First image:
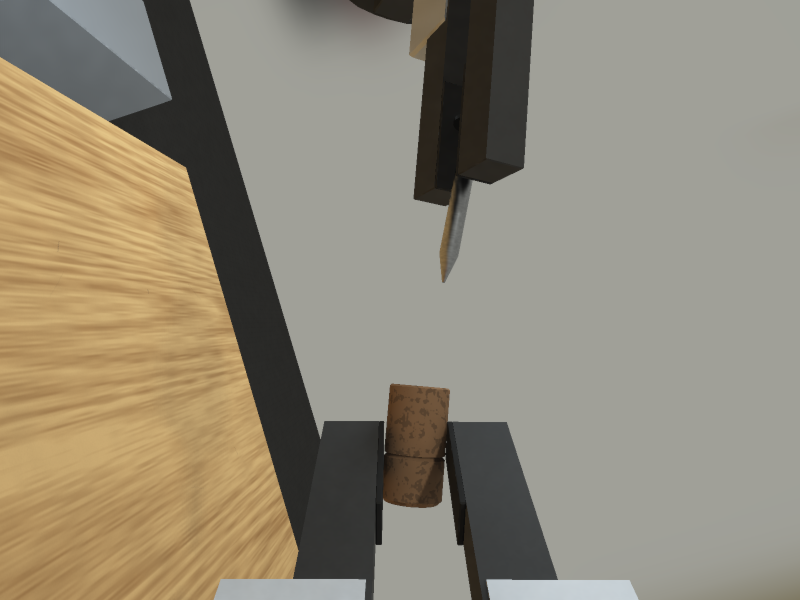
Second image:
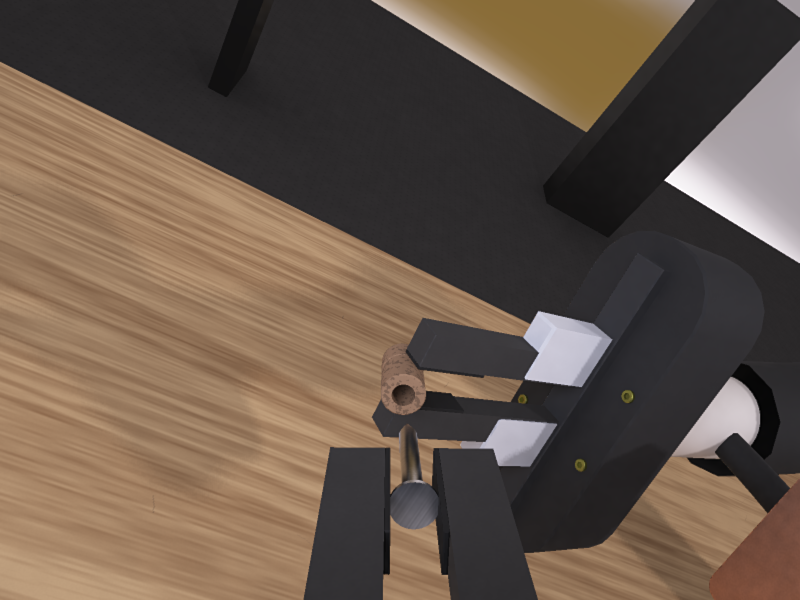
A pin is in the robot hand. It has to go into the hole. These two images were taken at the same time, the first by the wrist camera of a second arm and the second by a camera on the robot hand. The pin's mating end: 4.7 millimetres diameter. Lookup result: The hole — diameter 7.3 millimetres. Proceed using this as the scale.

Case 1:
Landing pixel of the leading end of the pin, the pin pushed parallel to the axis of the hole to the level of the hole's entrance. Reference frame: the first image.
[435, 387]

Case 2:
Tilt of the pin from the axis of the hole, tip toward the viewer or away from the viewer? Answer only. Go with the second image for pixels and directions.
Away

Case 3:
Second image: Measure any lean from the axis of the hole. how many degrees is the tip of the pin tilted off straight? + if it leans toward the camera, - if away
-7°

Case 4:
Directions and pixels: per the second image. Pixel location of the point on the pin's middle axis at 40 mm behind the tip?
[413, 500]

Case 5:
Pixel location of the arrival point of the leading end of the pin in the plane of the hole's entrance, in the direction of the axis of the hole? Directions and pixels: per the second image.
[404, 384]

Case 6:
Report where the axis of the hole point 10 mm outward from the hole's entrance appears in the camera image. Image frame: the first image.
[423, 343]

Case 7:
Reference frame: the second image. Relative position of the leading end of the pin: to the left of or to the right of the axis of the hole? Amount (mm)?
Right, 1 mm

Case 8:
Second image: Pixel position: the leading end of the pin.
[406, 424]

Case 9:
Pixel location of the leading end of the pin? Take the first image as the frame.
[443, 282]

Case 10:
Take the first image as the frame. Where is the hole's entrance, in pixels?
[420, 386]

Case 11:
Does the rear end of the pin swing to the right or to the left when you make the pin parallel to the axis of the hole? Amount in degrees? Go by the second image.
Left, 1°

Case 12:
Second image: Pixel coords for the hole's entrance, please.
[403, 395]

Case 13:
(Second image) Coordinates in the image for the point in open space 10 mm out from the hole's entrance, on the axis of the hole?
[404, 410]

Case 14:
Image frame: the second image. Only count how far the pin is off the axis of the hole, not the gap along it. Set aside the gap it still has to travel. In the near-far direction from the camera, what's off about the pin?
It's too near the camera.

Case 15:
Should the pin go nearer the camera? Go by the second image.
No

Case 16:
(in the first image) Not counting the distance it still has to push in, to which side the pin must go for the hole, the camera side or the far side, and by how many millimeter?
To the camera side, 1 mm.
